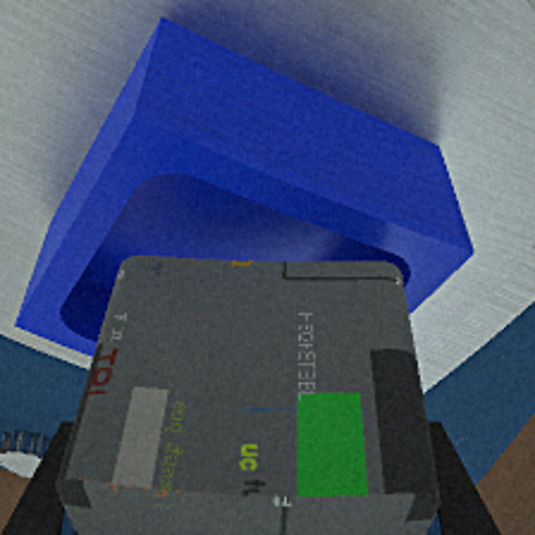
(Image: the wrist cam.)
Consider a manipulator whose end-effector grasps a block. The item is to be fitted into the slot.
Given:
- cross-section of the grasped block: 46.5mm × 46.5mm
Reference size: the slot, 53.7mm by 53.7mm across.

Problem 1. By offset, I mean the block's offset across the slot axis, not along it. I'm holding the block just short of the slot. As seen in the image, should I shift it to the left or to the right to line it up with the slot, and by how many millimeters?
To the left, 6.2 mm
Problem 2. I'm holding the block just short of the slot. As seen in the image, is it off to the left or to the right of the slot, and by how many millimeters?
To the right, 6.2 mm
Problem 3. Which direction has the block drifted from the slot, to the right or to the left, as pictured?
It has drifted to the right.
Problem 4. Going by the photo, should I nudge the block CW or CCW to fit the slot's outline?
Nudge it 28.9° CW.
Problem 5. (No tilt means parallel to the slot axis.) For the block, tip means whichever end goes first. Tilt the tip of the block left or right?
Left
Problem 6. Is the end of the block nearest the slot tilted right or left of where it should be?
right
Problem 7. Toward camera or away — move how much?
1.5 mm toward the camera.
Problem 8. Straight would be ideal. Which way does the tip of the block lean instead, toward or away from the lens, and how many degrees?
Away from the lens, 4.7°
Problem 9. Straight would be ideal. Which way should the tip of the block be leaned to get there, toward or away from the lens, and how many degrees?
Toward the lens, 4.7°
